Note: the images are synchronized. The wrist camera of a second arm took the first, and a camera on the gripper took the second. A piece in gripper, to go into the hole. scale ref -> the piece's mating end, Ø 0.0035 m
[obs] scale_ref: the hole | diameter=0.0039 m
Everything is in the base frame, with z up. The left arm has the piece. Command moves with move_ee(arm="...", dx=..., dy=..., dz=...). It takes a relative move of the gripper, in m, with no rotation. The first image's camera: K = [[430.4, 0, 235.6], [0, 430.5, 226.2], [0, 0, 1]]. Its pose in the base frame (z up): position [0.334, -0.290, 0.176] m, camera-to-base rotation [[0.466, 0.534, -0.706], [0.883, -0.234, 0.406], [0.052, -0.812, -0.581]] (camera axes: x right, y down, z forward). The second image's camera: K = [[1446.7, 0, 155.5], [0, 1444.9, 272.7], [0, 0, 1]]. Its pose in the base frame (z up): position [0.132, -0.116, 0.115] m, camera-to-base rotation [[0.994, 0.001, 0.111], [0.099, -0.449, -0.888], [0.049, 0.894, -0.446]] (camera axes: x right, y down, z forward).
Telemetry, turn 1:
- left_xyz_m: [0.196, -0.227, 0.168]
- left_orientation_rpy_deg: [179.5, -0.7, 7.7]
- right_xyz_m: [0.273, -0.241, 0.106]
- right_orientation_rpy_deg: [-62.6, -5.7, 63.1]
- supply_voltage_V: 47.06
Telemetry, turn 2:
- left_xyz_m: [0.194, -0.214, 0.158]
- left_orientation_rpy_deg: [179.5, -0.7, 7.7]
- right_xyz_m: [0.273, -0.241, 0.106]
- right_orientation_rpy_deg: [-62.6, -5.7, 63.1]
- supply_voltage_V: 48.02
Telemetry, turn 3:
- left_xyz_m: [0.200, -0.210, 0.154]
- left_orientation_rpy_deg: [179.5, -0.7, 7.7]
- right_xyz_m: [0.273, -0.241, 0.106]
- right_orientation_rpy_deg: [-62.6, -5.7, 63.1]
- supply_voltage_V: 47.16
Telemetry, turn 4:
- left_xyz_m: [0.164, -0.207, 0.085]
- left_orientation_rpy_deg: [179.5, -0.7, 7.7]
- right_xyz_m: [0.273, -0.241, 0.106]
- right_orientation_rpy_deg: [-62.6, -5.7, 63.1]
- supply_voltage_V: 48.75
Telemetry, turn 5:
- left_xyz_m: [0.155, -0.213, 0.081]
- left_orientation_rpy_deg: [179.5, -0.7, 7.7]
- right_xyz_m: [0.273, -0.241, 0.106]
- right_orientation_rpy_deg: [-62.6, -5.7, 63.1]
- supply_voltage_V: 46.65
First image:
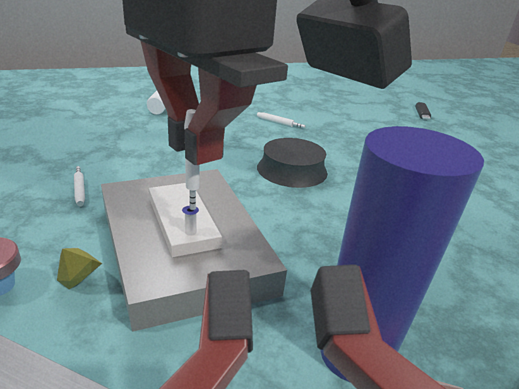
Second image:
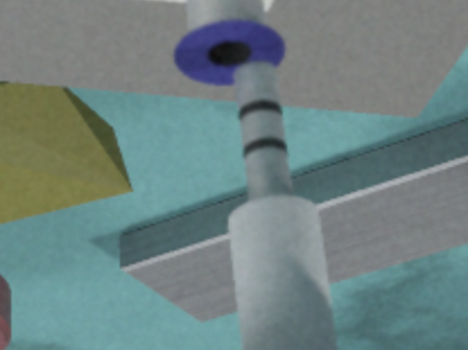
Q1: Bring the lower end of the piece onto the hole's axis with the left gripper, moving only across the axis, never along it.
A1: move_ee(arm="left", dx=-0.002, dy=-0.001, dz=0.000)

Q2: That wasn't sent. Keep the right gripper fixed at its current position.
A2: move_ee(arm="right", dx=0.000, dy=0.000, dz=0.000)
